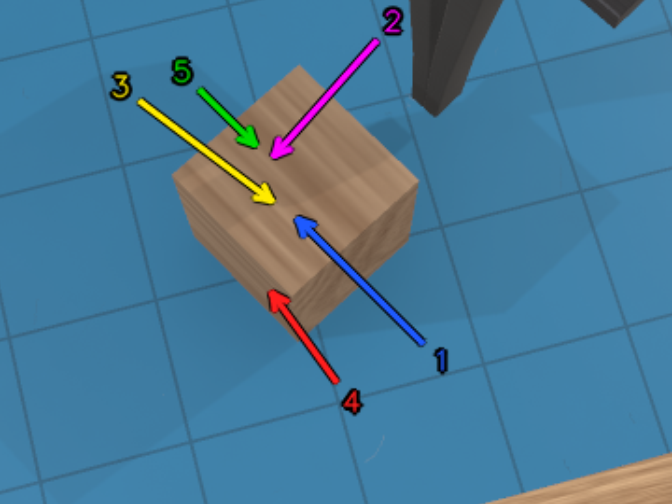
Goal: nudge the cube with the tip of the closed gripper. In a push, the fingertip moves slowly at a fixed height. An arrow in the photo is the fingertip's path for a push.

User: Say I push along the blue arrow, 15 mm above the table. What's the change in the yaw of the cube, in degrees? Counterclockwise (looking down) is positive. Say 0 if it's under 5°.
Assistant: 0
